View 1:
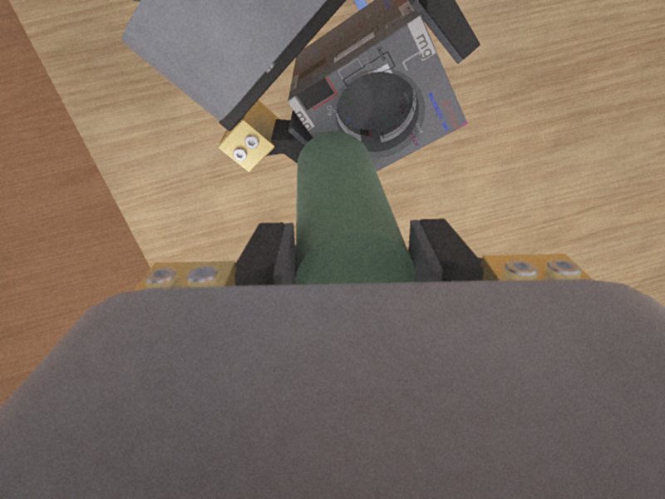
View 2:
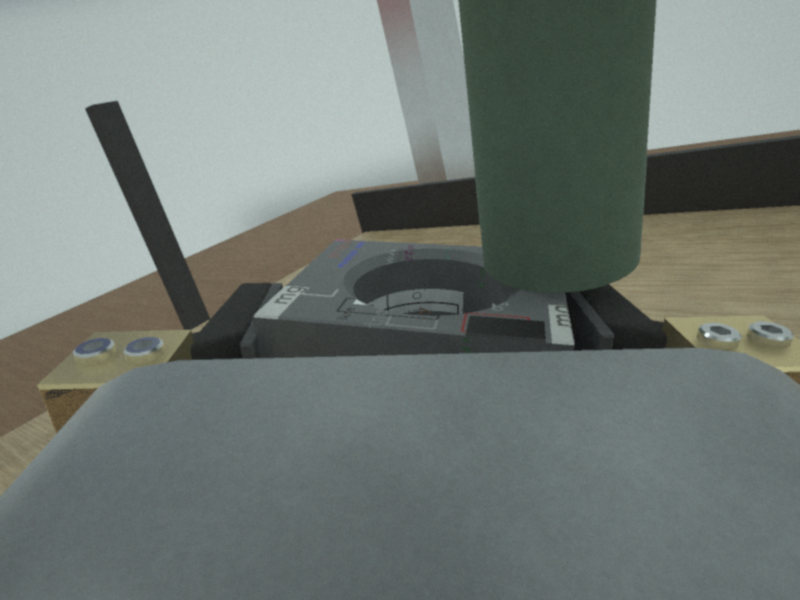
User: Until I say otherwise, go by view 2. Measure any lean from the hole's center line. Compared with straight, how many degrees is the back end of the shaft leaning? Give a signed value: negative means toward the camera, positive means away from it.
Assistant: -5.4°
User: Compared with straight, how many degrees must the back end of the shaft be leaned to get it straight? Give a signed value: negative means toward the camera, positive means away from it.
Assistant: +5.4°
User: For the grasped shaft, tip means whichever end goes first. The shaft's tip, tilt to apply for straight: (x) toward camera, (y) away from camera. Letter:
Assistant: x
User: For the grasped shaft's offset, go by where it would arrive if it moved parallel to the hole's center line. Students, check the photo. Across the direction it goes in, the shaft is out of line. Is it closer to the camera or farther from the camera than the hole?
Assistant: Farther
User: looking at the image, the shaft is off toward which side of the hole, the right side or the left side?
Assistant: the right side
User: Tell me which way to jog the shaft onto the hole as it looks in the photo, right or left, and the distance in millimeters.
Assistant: Left, 26.2 millimeters
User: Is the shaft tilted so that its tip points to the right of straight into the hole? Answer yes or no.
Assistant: yes
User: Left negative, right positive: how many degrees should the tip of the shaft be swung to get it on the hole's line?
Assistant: -7.5°
